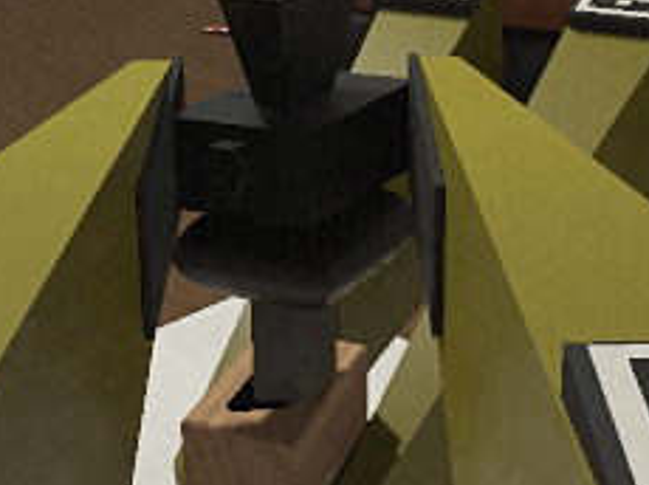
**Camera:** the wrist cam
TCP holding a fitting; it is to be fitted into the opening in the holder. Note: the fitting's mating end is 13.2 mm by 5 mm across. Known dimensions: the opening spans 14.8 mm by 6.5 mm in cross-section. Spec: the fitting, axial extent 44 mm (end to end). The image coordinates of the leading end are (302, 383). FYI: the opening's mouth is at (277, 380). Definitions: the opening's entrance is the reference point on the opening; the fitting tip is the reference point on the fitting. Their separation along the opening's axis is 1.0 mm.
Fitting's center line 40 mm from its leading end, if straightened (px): (289, 38)
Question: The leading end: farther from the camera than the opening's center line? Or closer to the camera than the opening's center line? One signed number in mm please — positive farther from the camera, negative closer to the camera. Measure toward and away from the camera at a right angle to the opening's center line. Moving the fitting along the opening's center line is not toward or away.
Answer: -2.4
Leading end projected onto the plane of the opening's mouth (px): (302, 391)
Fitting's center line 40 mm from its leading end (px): (293, 23)
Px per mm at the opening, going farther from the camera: 4.9
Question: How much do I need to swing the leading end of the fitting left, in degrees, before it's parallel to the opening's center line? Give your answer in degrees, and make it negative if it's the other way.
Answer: -1
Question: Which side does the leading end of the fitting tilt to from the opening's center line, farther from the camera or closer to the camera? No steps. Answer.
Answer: Closer
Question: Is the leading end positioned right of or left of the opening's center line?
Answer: Right
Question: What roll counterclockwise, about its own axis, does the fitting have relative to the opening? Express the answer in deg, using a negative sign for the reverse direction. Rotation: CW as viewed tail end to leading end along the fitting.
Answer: -5
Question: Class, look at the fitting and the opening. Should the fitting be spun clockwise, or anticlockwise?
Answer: anticlockwise
